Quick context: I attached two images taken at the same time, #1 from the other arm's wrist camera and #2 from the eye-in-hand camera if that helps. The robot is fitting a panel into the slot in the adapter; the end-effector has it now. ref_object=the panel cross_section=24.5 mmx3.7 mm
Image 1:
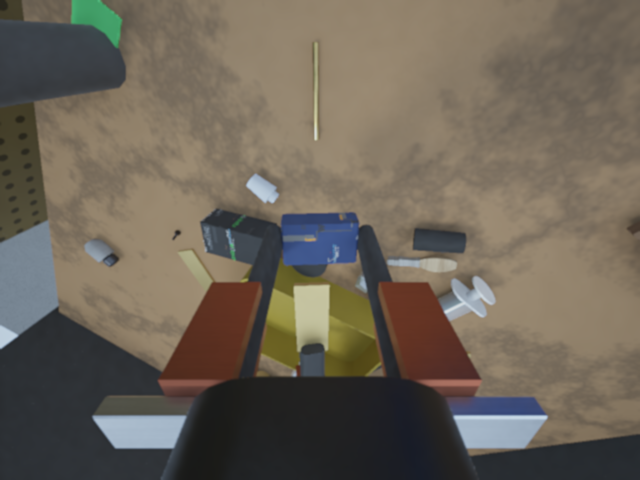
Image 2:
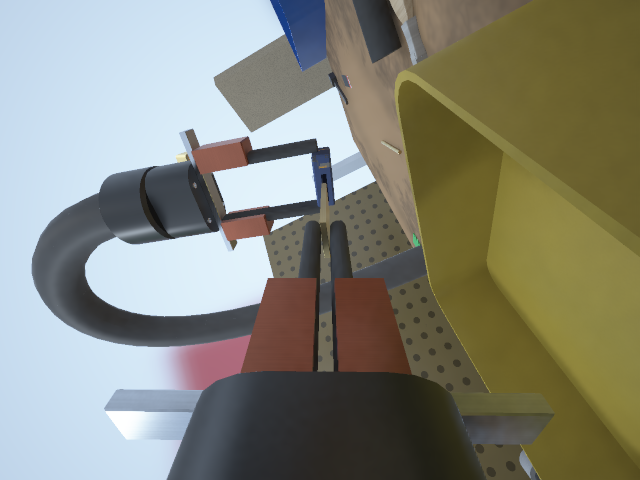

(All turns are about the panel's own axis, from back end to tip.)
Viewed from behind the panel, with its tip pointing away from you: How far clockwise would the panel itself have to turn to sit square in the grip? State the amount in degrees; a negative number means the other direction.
6.3

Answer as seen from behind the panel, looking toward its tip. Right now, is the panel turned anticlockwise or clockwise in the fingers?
anticlockwise

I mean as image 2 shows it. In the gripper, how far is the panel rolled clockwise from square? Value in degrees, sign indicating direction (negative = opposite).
-6.3

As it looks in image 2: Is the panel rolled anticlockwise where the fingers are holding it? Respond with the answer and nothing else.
yes
